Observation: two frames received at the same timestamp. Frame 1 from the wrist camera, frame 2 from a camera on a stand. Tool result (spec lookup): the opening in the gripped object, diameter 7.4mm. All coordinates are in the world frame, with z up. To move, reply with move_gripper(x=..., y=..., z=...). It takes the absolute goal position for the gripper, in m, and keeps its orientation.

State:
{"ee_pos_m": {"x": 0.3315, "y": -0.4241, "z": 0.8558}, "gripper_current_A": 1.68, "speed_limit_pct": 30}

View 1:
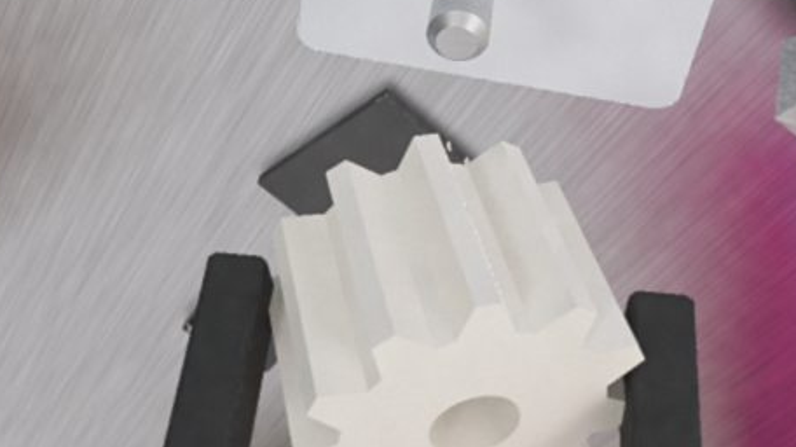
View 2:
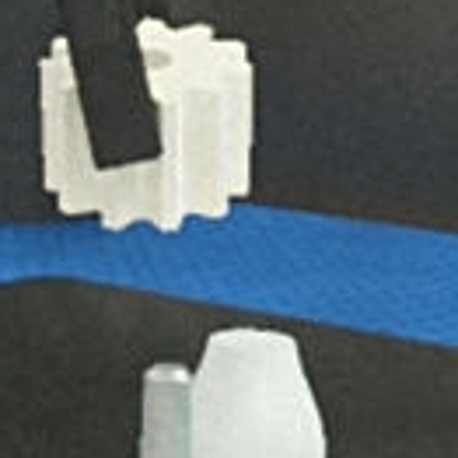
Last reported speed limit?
30%
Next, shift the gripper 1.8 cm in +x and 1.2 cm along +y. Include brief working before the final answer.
Now at {"x": 0.3315, "y": -0.4241, "z": 0.8558}
Move by {"x": 0.0180, "y": 0.0120, "z": 0.0000}
x: 0.3315 + 0.0180 = 0.3495
y: -0.4241 + 0.0120 = -0.4121
z: 0.8558 + 0.0000 = 0.8558
Final answer: move_gripper(x=0.3495, y=-0.4121, z=0.8558)
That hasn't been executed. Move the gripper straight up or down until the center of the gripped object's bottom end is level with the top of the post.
move_gripper(x=0.3315, y=-0.4241, z=0.8301)
